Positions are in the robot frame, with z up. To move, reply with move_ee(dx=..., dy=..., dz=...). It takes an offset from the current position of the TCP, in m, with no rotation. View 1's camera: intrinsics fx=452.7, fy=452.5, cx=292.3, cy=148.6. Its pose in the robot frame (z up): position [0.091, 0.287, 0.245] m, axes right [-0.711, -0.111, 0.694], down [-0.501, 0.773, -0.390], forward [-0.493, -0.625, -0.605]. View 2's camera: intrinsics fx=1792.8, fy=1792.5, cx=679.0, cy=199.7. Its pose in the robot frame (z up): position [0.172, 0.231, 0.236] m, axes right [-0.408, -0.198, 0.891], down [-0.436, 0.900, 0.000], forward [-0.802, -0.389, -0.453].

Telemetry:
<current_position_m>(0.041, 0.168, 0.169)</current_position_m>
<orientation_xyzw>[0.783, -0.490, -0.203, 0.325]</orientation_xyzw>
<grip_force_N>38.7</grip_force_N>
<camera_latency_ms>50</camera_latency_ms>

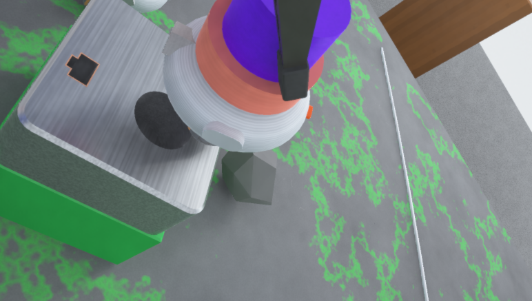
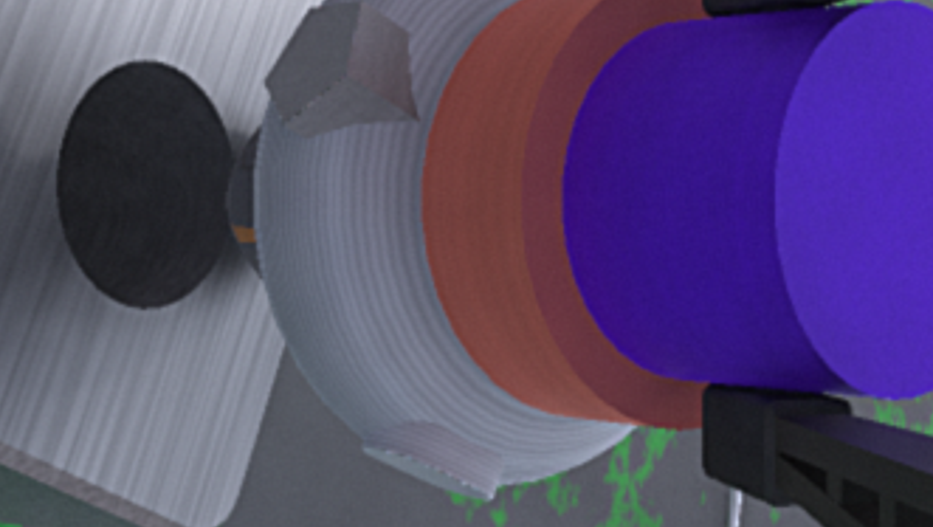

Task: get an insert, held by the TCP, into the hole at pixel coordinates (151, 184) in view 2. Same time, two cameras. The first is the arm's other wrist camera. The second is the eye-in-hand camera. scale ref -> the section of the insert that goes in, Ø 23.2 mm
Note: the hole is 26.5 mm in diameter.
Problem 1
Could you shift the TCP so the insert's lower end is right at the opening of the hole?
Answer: move_ee(dx=0.018, dy=0.007, dz=-0.004)
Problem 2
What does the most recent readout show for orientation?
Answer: [0.783, -0.490, -0.203, 0.325]
